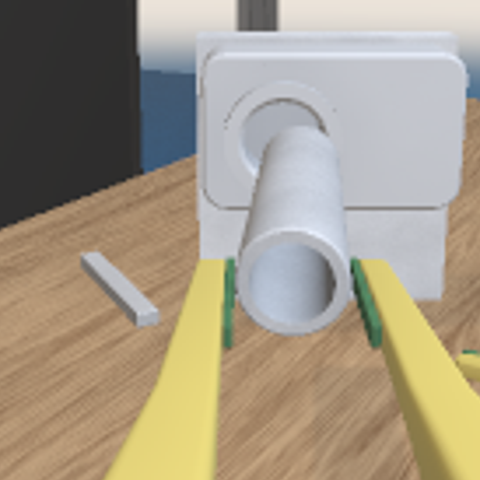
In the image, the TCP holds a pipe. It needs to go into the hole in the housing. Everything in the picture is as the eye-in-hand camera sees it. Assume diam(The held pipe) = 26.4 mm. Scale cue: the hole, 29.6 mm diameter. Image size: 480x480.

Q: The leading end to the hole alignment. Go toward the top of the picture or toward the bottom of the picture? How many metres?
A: 0.0004 m up
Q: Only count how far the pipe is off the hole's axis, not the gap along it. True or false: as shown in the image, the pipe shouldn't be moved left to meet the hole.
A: False
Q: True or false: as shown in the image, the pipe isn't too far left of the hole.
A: True
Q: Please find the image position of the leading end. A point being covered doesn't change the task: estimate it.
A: [300, 164]
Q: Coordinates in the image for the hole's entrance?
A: [283, 142]
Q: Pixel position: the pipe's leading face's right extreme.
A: [339, 164]
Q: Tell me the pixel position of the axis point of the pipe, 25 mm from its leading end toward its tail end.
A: [298, 184]
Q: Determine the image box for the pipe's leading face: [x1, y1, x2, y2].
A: [261, 126, 339, 201]
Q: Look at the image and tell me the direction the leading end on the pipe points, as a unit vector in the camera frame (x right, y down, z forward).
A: [0.08, -0.25, 0.97]
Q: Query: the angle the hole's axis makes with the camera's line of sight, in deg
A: 14
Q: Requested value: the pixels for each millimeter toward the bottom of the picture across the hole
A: 2.6
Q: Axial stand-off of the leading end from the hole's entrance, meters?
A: Unclear when looking along the axis: about 0.0160 to 0.0490 m. A look from the side would settle it.
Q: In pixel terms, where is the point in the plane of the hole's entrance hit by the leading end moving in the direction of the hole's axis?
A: [295, 143]
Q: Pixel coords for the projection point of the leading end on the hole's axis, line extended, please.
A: [286, 162]
